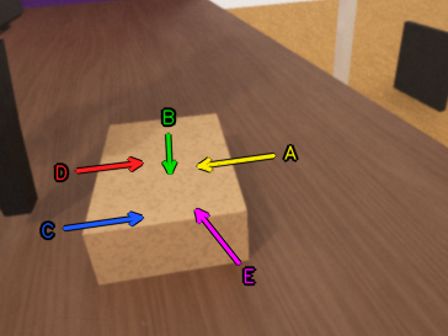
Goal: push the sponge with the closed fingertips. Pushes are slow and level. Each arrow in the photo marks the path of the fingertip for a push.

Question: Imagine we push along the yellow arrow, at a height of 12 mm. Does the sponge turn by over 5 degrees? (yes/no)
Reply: yes
